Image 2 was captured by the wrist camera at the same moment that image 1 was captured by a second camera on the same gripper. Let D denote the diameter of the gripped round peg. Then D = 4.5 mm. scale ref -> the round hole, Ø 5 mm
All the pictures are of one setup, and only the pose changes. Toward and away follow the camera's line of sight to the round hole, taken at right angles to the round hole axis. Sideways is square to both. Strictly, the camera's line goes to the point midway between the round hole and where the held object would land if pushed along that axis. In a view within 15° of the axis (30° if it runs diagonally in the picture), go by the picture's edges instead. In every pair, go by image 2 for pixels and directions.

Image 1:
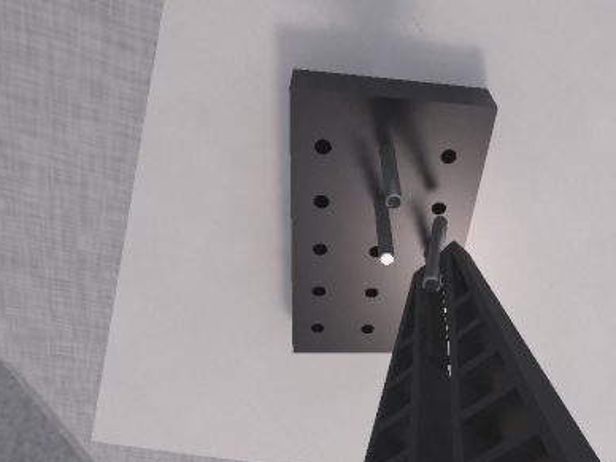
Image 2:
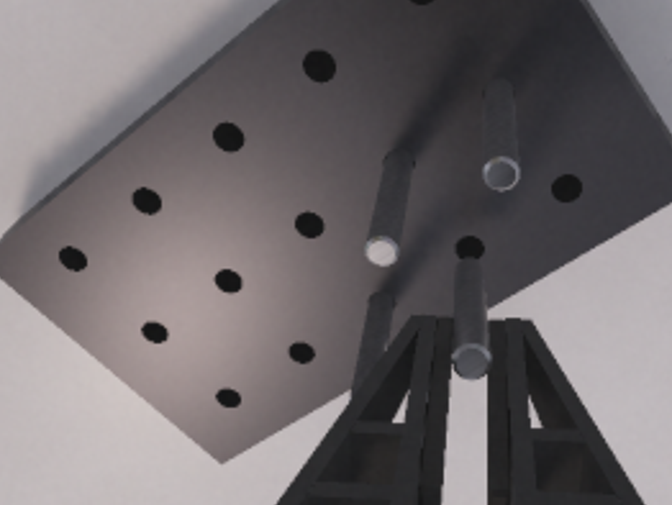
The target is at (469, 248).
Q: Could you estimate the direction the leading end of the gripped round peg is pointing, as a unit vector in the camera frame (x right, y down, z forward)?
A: [0.03, -0.32, 0.95]

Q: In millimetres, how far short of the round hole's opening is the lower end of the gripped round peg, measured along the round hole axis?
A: 8.8 mm

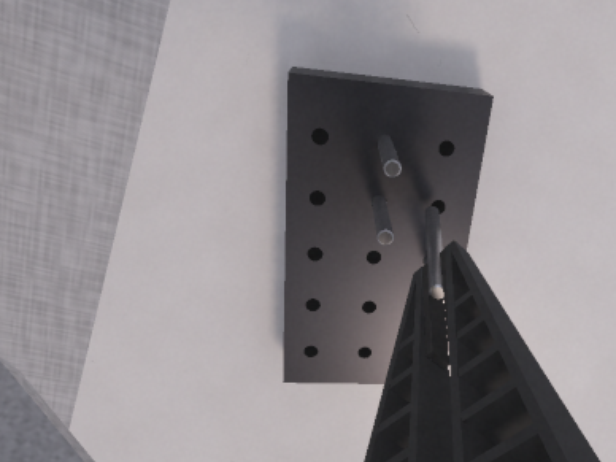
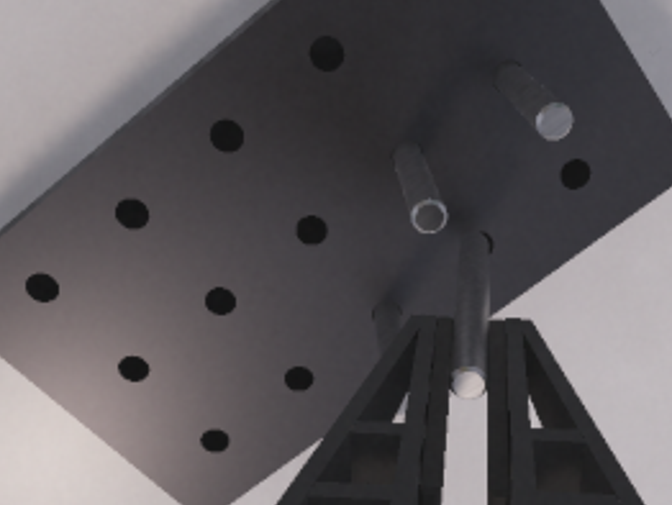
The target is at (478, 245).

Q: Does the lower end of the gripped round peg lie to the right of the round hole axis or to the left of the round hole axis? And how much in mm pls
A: left, 0.6 mm

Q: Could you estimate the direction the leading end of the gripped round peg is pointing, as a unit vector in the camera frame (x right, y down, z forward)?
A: [0.05, -0.48, 0.88]

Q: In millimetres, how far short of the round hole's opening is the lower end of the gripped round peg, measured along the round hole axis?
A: 4.9 mm

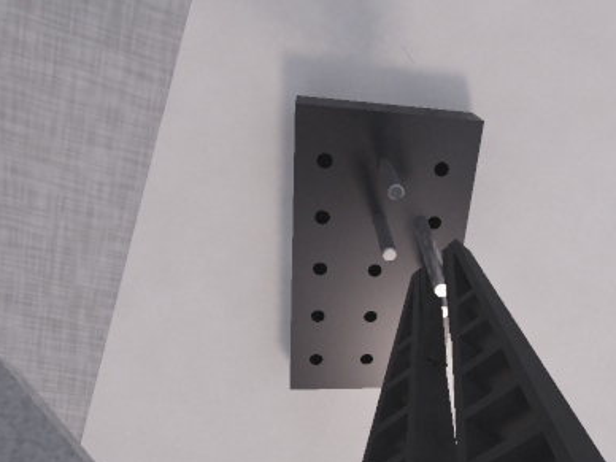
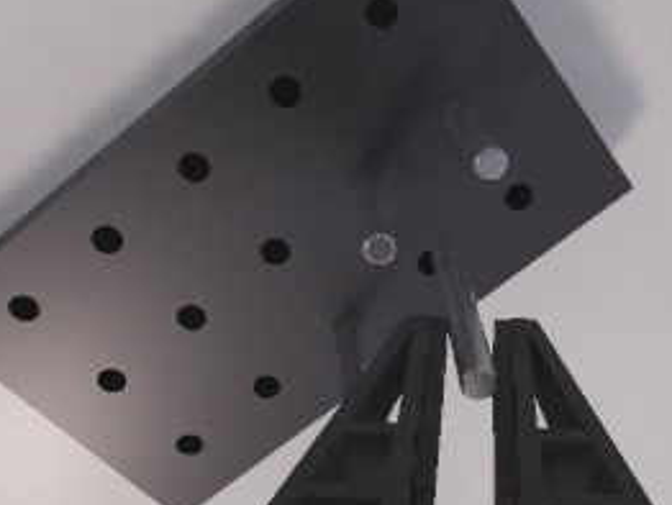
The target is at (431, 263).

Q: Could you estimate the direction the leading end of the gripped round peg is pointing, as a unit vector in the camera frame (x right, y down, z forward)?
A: [-0.10, -0.48, 0.87]

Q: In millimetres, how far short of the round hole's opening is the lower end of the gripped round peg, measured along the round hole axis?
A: 14.1 mm

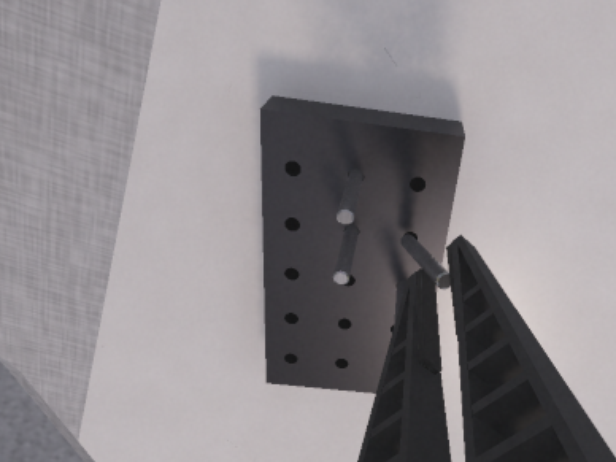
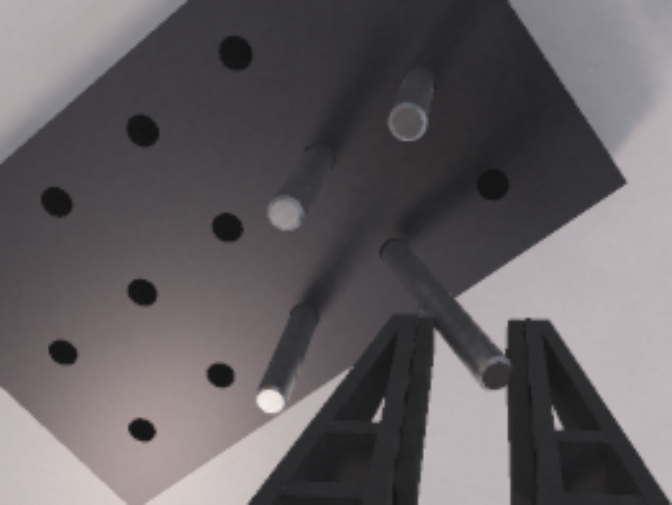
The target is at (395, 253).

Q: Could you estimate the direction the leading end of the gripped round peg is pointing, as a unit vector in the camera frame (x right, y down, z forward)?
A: [-0.32, -0.42, 0.85]

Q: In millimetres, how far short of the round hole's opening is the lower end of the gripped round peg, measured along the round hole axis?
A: 3.8 mm

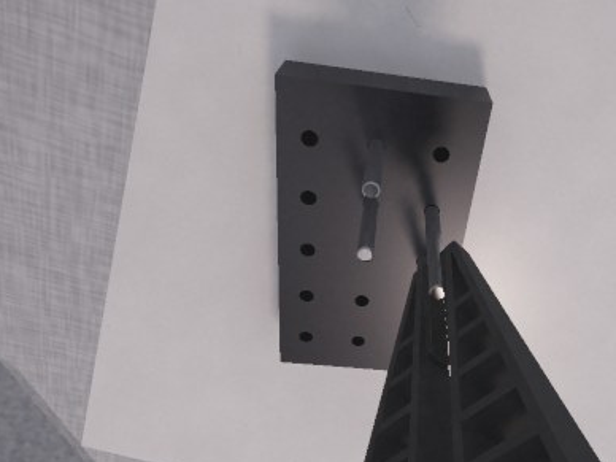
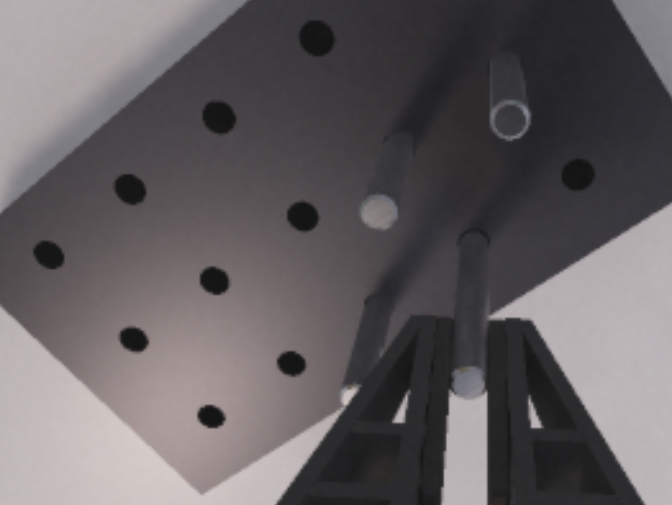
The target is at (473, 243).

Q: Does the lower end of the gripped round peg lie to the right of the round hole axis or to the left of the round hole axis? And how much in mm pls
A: 0.0 mm

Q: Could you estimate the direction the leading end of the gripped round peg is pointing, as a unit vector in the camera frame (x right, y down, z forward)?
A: [0.05, -0.48, 0.88]

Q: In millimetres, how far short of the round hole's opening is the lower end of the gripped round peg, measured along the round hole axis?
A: 0.2 mm

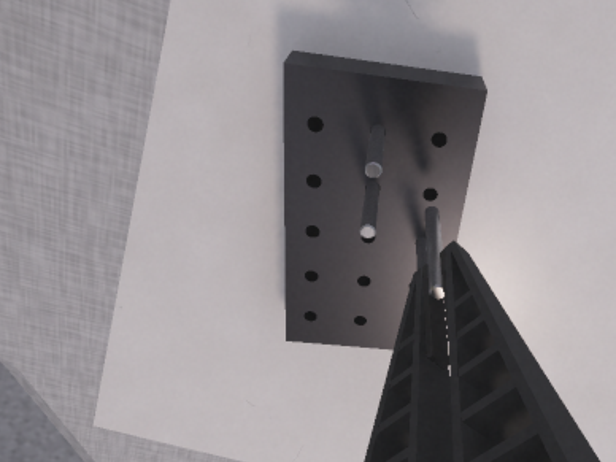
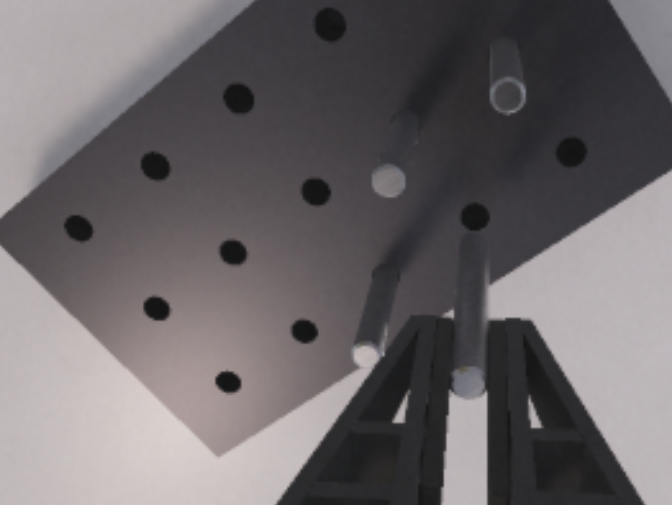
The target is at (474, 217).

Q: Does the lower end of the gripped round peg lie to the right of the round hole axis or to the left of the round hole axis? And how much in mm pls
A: 0.0 mm

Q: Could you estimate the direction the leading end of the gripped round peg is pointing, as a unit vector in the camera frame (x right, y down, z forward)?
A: [0.05, -0.48, 0.88]

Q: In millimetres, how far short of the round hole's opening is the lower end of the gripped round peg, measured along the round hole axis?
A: 11.8 mm
